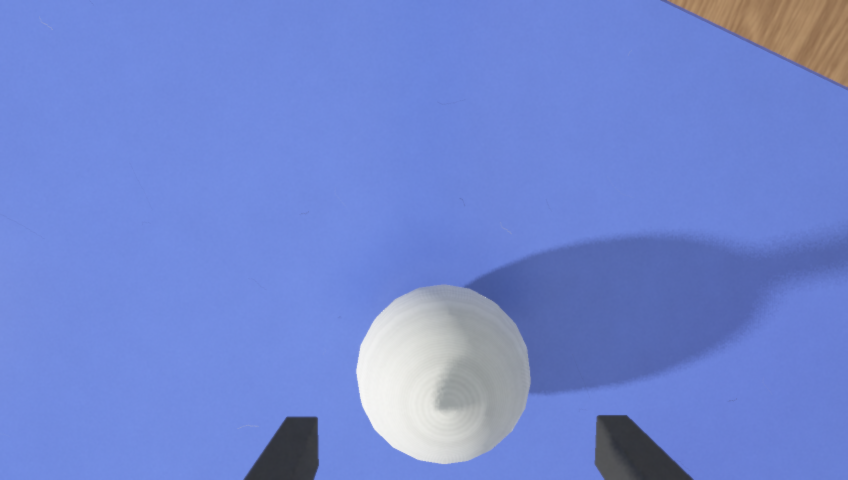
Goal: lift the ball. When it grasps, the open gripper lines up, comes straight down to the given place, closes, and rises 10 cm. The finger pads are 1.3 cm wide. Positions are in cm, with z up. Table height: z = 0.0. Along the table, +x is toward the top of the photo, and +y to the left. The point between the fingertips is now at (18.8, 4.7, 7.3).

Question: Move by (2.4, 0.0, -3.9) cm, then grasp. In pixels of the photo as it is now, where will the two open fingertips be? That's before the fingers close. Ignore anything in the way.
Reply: (340, 308) and (557, 308)

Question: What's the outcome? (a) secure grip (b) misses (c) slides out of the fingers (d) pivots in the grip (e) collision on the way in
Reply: c

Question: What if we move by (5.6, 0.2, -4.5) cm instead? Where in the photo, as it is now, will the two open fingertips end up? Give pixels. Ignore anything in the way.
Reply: (334, 205) and (546, 205)

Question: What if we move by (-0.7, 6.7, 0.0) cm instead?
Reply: (43, 471) and (323, 469)

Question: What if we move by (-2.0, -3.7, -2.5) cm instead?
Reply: (461, 465) and (689, 464)
